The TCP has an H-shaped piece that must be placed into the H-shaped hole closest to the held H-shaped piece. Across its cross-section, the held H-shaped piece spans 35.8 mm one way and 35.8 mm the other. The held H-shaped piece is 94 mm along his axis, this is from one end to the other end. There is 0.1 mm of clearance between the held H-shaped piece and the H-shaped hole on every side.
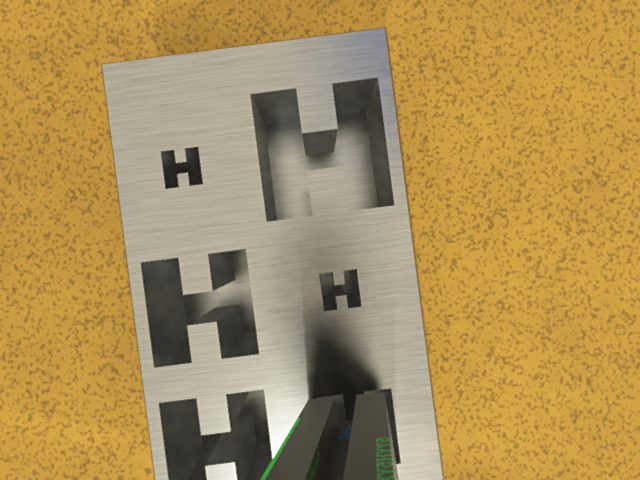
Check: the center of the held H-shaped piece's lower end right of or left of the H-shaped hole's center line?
Left
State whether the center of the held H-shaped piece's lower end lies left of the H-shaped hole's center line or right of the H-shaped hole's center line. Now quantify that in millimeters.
Left, 3.6 mm
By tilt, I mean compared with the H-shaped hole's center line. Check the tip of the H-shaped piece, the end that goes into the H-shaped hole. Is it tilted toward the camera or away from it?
Away from it
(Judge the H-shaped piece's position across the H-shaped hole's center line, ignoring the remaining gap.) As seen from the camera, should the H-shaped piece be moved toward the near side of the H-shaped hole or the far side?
far
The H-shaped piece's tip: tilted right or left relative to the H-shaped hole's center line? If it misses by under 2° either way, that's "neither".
Right
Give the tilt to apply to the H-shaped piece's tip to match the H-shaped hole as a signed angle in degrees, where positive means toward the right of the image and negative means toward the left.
-8°
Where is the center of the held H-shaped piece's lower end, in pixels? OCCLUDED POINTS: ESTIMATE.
x=351, y=437
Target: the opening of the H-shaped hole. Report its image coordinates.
x=358, y=430
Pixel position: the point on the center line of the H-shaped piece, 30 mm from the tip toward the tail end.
x=346, y=474
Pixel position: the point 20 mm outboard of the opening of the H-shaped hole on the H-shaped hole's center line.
x=364, y=460
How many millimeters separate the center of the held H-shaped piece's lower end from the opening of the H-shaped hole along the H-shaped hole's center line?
5.9 mm
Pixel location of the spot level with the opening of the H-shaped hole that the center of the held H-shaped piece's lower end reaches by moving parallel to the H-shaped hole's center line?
x=350, y=429
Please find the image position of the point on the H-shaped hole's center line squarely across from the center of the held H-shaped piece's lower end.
x=360, y=438
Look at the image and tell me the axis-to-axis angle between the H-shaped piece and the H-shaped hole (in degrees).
13°
